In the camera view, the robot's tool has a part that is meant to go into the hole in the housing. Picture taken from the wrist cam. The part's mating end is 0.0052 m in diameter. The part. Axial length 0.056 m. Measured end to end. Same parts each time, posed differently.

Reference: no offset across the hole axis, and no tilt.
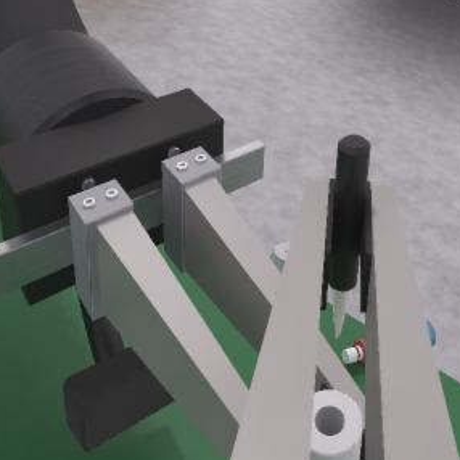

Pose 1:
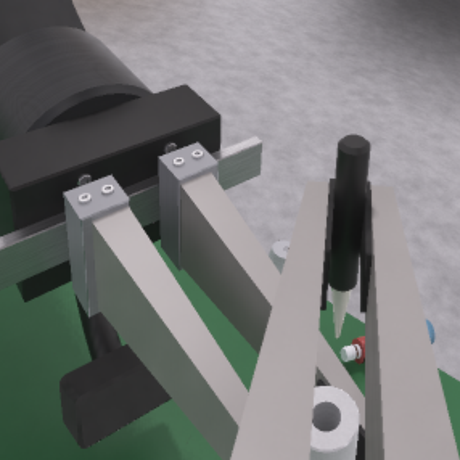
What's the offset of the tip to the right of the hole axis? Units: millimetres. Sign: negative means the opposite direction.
1.1
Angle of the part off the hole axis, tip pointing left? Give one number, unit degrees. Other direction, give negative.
0.0
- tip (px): (337, 336)

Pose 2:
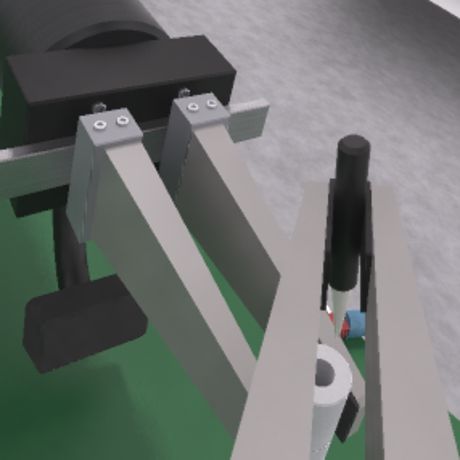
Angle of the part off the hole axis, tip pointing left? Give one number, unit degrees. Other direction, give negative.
-10.4
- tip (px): (337, 336)

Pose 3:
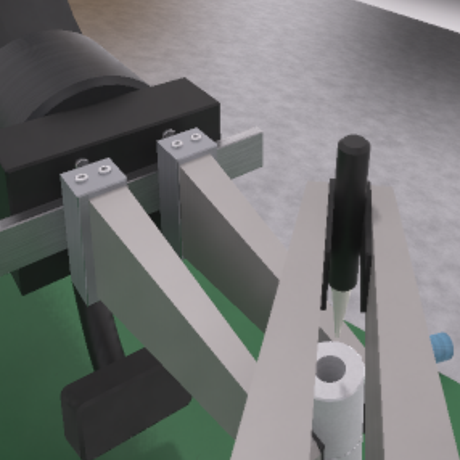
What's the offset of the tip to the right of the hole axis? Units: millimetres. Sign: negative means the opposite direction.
1.6
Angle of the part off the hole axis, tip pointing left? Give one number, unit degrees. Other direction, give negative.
2.7
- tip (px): (337, 336)

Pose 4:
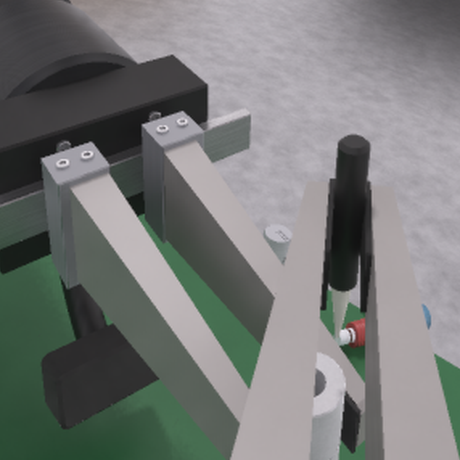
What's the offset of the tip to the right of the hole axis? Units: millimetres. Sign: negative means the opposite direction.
5.8
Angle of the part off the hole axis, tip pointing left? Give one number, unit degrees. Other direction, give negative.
0.0
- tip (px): (337, 336)

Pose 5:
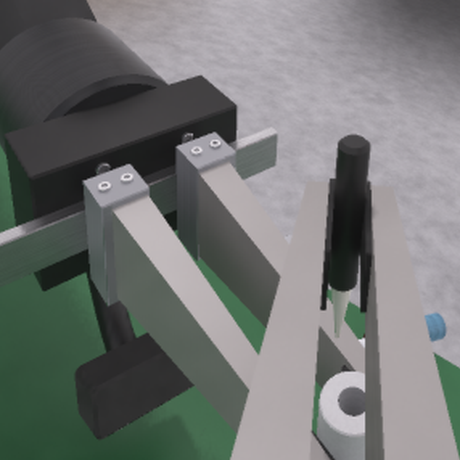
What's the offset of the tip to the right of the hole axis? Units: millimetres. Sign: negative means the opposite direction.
-5.6
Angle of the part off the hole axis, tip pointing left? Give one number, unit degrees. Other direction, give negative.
0.0
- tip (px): (337, 336)
